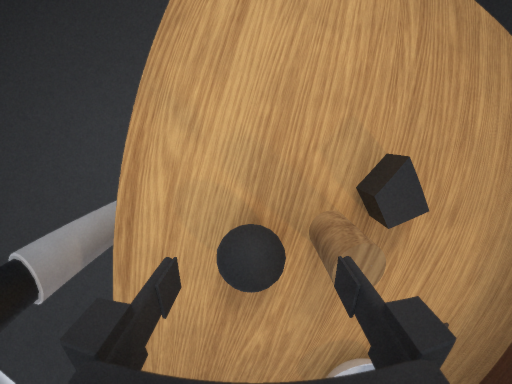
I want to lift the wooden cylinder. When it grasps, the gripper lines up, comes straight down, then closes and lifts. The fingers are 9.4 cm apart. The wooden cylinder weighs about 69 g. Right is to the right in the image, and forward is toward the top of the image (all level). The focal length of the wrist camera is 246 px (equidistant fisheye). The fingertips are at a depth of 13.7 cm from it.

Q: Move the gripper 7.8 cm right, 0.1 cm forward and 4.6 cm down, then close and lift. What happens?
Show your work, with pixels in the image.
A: Open fingertips: [298, 242] and [403, 235]
Their height above the table: 5.5 cm
Way in: clear.
The fingers overlap it by 2.8 cm from their tips.
Width at the pads: 4.1 cm
Once gripped, the pads press on it about 5° from head-on.
Weight: about 69 g
Center of mass: [342, 247], 1.3 cm horizontally from the middle of where it's gripped
The pads can hold that.
Answer: It's held firmly, and lifts cleanly.

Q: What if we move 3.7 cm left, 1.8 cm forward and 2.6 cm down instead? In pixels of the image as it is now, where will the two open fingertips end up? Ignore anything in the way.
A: [138, 227] and [272, 229]

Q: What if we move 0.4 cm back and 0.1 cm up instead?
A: [179, 279] and [335, 278]
